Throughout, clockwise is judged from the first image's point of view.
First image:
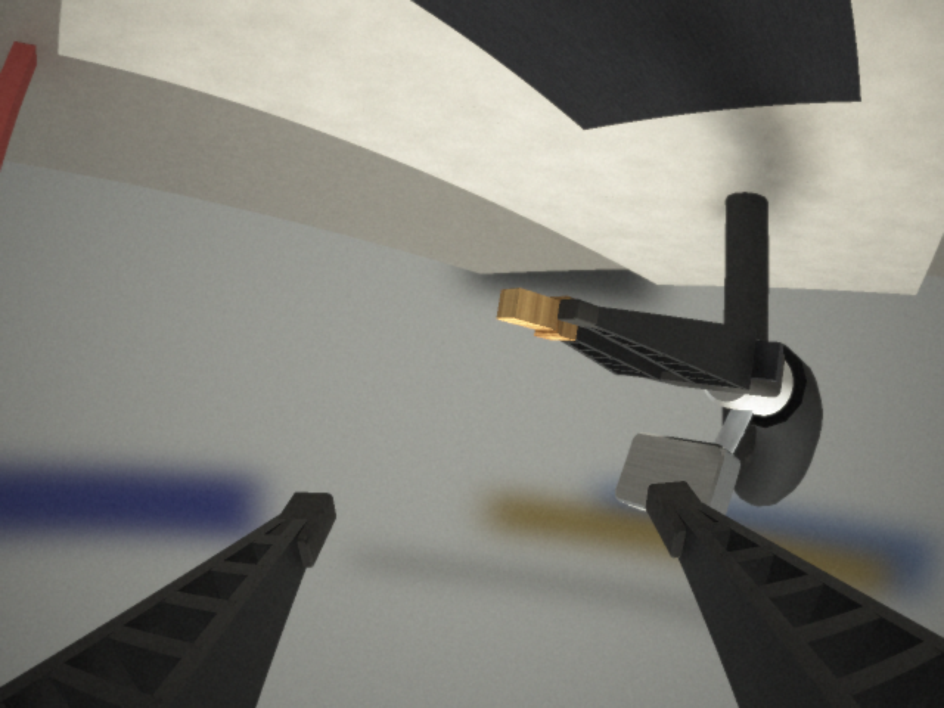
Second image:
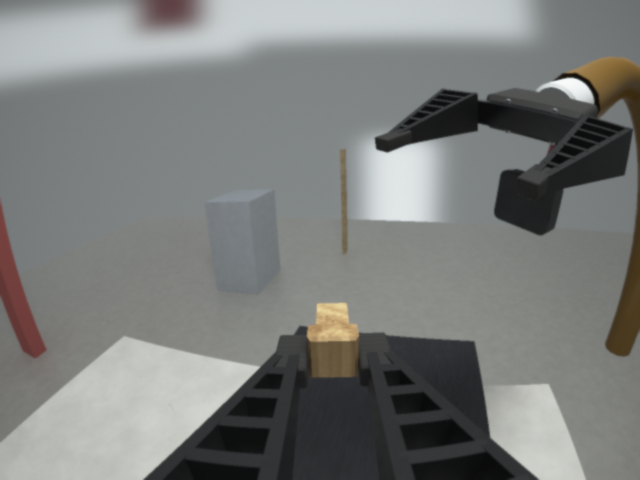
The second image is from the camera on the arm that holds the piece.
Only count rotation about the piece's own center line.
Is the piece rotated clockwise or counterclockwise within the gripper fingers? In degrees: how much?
0.6° counterclockwise
